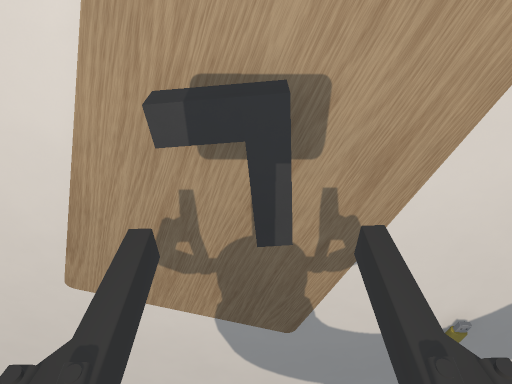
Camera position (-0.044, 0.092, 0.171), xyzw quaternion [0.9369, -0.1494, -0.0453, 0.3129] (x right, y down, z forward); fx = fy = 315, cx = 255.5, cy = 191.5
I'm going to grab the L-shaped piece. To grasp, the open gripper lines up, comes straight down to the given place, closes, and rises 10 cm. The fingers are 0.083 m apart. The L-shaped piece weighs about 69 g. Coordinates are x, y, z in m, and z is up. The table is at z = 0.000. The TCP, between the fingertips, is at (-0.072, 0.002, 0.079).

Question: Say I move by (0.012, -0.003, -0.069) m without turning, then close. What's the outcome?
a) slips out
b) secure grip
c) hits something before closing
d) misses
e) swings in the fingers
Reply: b

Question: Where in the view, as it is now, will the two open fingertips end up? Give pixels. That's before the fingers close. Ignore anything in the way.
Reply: (205, 156) and (347, 154)

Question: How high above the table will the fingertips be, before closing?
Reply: 0.011 m
